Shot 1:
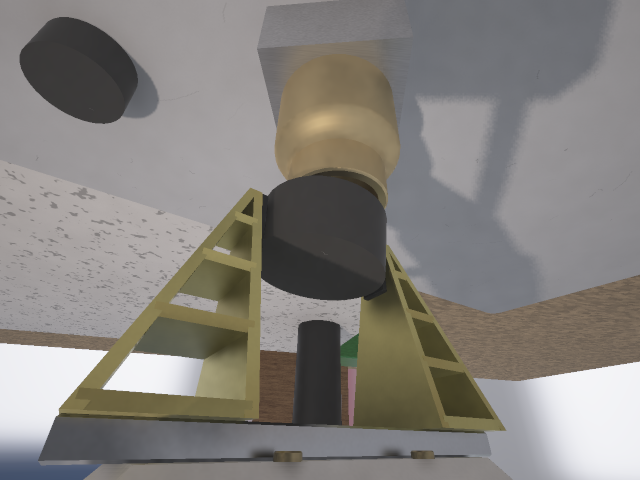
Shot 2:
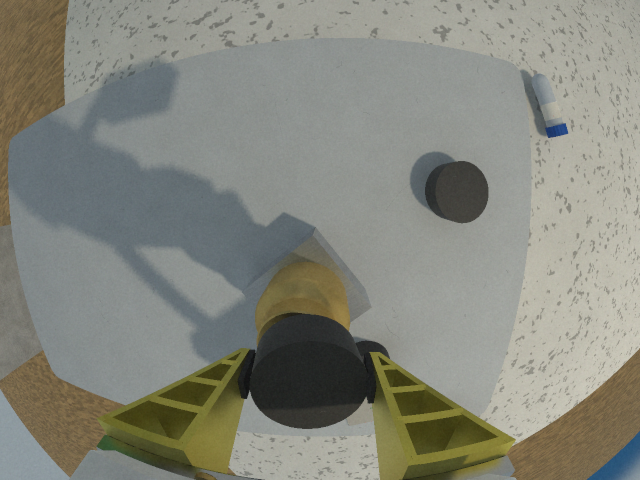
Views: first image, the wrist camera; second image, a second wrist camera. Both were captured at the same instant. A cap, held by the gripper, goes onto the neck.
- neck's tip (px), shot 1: (336, 204)
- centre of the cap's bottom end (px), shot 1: (324, 219)
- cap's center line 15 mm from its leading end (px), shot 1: (318, 256)
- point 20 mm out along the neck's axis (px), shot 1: (337, 252)
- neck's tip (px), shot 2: (297, 347)
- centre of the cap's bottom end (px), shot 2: (307, 358)
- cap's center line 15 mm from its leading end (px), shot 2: (309, 381)
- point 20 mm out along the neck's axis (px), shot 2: (291, 375)
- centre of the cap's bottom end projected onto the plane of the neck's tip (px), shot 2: (308, 347)
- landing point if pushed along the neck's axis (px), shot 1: (325, 199)
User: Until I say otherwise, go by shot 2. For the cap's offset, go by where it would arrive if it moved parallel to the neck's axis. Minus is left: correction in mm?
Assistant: -4.9 mm
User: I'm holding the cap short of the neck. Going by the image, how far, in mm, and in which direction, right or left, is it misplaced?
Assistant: 4.9 mm, right
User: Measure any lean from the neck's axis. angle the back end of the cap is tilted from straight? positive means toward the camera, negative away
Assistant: +2.4°
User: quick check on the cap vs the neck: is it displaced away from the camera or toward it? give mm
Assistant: toward the camera, 1.0 mm
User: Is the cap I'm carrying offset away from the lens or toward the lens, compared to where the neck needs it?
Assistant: It's offset toward the lens.
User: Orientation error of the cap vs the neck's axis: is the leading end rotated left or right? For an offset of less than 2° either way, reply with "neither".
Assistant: left
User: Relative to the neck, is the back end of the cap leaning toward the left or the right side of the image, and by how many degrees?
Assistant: Toward the right side, 6.3 degrees
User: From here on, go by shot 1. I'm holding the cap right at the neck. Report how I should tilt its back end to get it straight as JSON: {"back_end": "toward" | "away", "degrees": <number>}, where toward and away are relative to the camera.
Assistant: {"back_end": "away", "degrees": 2.7}
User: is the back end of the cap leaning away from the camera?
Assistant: no
